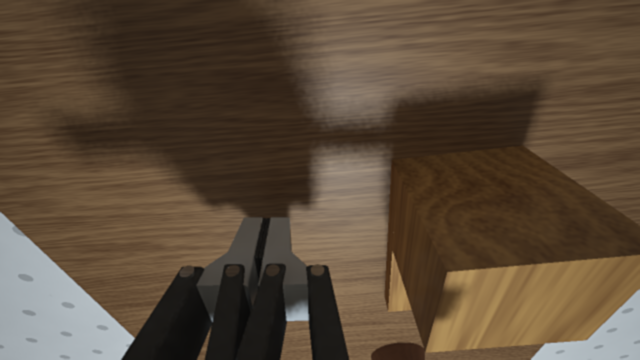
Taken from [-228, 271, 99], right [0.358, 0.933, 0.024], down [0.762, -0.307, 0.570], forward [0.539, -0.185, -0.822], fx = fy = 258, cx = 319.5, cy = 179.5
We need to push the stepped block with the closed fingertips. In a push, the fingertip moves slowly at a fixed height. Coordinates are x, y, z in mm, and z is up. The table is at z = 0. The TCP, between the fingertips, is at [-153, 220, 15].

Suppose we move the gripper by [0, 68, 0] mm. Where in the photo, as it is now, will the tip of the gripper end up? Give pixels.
[417, 192]

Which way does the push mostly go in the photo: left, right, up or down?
right

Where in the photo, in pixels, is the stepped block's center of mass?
[467, 248]

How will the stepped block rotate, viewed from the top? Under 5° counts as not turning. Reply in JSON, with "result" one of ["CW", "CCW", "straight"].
{"result": "CW"}
